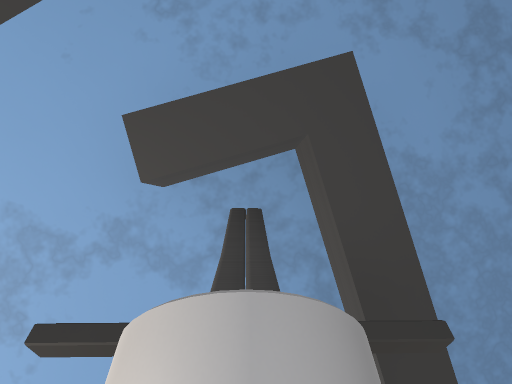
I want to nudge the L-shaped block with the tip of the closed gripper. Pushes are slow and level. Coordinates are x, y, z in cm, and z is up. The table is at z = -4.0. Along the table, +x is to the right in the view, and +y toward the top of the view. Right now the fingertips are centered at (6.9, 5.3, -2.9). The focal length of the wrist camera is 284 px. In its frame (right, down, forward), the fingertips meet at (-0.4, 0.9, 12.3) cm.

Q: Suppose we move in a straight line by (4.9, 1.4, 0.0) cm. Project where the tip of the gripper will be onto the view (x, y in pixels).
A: (357, 179)

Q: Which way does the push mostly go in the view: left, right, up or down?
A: right

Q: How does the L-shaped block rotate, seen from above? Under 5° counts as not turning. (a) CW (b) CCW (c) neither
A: c

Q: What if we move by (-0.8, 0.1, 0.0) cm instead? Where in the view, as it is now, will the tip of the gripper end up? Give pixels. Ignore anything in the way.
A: (227, 209)

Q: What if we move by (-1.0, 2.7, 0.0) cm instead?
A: (223, 151)

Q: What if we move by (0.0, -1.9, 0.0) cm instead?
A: (245, 256)
